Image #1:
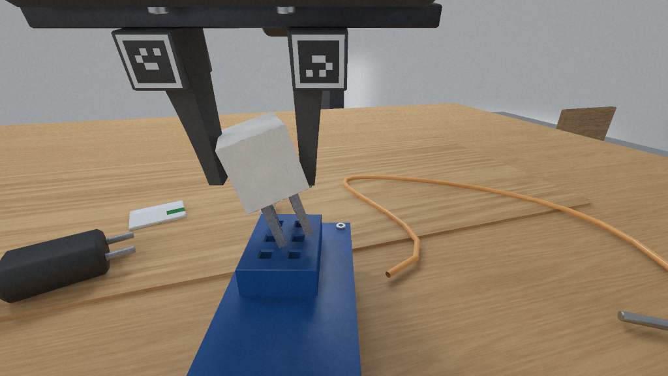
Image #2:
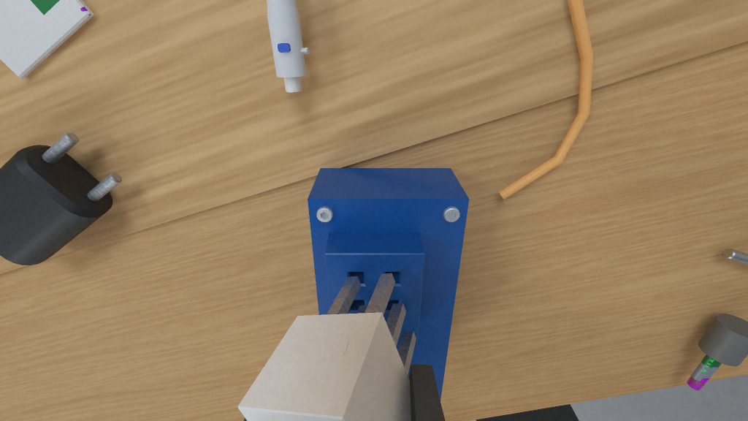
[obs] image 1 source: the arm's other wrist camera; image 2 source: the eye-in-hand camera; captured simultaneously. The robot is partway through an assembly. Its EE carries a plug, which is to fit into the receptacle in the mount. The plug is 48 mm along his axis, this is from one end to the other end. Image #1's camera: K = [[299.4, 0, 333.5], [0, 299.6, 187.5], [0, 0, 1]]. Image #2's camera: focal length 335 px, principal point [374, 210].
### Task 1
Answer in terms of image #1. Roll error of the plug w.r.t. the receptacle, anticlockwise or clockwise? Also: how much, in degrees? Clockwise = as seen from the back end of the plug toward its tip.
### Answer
19° anticlockwise
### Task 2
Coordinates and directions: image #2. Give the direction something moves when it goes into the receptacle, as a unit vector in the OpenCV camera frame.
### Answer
[0.00, -0.45, 0.89]
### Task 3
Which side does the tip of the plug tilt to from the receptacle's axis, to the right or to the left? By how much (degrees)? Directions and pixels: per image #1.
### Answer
17° right
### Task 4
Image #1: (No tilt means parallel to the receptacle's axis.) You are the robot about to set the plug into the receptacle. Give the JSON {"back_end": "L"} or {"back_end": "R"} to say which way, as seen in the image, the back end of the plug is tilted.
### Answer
{"back_end": "L"}
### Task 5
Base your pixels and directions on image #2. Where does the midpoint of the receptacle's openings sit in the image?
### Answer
[374, 306]
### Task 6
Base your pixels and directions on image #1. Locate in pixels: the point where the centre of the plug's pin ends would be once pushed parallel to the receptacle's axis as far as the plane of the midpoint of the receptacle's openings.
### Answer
[291, 233]
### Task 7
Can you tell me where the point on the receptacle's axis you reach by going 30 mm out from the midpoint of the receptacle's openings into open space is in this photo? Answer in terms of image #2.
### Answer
[374, 386]
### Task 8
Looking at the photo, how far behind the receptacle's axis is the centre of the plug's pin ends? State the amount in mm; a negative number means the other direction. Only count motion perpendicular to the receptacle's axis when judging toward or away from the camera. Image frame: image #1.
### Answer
3
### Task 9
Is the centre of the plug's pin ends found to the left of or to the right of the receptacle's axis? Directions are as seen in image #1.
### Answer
Right
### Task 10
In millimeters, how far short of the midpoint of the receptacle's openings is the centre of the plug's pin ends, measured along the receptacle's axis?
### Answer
4 mm
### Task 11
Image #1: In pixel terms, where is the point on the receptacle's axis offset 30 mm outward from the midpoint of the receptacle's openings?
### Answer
[279, 177]
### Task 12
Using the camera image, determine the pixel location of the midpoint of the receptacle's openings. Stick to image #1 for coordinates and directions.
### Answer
[284, 237]
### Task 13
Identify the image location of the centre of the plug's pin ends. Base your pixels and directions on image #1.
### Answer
[290, 225]
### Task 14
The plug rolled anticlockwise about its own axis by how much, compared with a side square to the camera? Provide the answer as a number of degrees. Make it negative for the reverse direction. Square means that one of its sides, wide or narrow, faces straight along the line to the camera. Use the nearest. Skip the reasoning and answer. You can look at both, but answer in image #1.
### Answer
-1
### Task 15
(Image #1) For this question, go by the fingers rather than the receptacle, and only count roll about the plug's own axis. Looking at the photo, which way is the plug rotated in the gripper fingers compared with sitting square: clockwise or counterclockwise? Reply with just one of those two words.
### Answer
counterclockwise
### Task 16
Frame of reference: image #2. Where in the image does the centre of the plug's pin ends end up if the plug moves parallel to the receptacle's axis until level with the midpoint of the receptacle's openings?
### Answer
[382, 299]
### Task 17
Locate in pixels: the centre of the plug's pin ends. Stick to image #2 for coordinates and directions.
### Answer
[382, 308]
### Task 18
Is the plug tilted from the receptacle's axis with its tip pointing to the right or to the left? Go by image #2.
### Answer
Right
